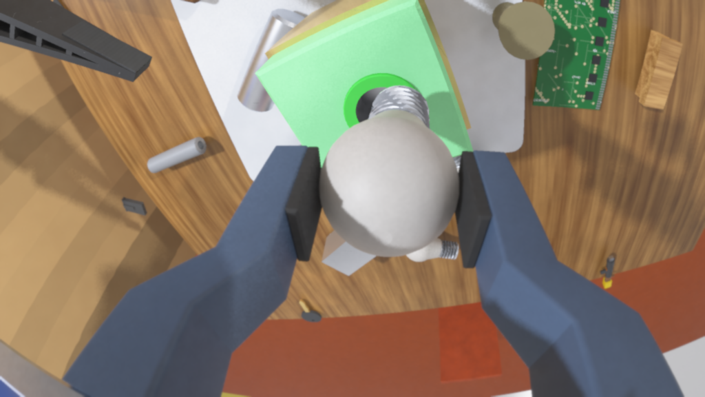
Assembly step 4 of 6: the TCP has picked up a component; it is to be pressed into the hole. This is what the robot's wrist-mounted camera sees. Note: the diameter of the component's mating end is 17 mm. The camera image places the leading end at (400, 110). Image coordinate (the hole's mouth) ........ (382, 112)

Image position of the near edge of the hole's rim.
(382, 87)
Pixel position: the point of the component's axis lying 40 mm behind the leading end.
(386, 201)
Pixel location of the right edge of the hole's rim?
(409, 112)
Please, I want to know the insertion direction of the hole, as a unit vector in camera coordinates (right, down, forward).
[0.10, -0.66, 0.74]
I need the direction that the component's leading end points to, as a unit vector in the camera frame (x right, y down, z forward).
[0.18, -0.65, 0.73]
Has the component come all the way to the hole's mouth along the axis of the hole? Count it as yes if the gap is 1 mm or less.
No
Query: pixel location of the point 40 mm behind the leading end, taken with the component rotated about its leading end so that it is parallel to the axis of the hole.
(403, 202)
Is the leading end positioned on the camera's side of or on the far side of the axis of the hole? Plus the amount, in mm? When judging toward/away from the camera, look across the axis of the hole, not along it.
Camera's side, 7 mm
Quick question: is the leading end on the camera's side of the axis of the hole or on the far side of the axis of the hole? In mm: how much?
Camera's side, 7 mm
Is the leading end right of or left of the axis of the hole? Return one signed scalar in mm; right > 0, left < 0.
6
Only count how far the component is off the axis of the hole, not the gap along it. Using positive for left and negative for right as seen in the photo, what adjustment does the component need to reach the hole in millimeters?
+6 mm
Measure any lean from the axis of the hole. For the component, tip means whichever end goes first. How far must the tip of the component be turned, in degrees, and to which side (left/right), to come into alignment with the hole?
5 degrees, left
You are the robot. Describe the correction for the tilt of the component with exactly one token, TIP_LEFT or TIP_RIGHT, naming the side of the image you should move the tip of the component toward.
TIP_LEFT
